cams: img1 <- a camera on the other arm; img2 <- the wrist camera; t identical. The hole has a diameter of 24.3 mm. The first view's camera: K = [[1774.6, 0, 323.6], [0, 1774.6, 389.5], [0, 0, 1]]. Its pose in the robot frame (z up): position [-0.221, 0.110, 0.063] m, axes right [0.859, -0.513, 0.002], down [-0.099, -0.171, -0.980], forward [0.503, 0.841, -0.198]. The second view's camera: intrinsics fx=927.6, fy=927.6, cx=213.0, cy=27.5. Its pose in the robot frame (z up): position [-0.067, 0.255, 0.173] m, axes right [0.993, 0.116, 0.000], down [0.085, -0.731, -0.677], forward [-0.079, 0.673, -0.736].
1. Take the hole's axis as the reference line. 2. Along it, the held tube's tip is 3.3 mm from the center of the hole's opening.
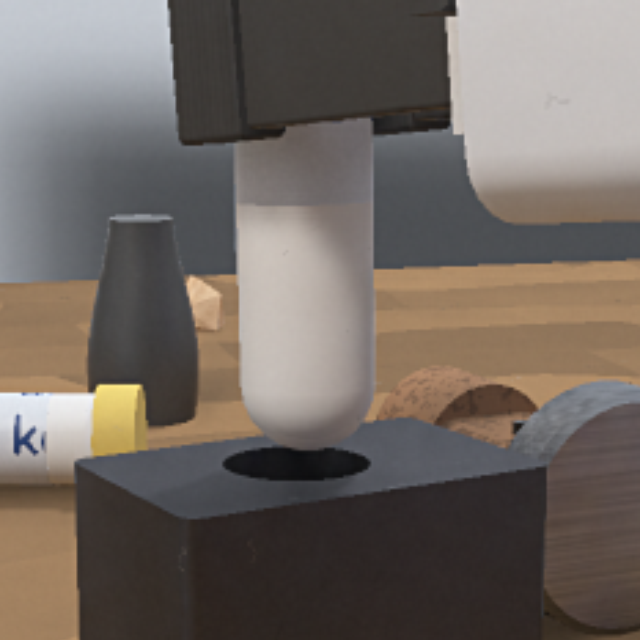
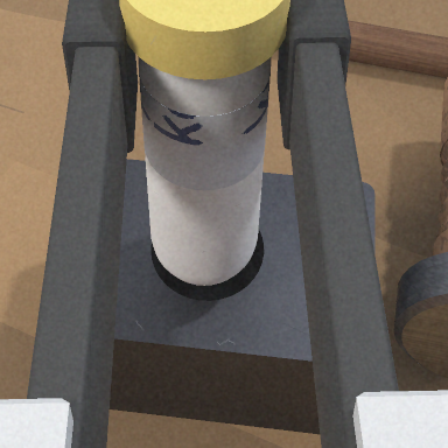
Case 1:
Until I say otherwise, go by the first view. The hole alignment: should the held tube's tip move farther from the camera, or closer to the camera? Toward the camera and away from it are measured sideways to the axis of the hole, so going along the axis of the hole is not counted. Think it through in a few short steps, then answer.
The first view: tip at (309,448), hole at (296,462)
The second view: tip at (204,257), hole at (207,247)
Let g be the gap along the axis, d the offset away from the first view's camera, and s the offset to the right in the first view
s ≈ 2.0 mm
In the first view it looks 2.4 mm out along the axis: 0.97 g + 0.24 d = 2.4
In the second view it looks -0.7 mm across the axis (right is positive): 0.61 d + 0.79 s = -0.7
Solving: g = 3.4 mm, d = -3.7 mm
So: farther
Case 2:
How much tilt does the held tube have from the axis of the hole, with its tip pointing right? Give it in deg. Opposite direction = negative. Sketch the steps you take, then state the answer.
Tip at (309,448)
50 mm back along its center line: (303,135)
If it were straight, that would be at (309,135)
The difference has a component of 5.8 px left
At about 6.4 px/mm, that's 5.8 / 6.4 = 0.9 mm
Its top leans asin(0.9 / 50) = 1° that way, so its tip points right
So: 1
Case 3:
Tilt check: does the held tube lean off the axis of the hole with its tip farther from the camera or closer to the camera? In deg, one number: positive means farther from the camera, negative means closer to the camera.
-2
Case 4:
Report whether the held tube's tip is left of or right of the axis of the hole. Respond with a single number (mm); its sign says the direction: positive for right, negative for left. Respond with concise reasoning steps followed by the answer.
Tip at (309,448), hole at (296,462)
Gap along the axis ≈ 3.3 mm
Pushed straight in, it lands at (309,468)
Its miss has a component of 12.3 px right
Scale that way ≈ 6.15 px/mm
Offset = 12.3 / 6.15 = 2.0 mm
So: 2.0
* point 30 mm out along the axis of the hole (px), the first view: (296,281)
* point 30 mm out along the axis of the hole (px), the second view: (206,169)
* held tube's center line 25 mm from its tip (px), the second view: (204,187)
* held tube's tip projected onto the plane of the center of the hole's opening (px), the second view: (204,265)
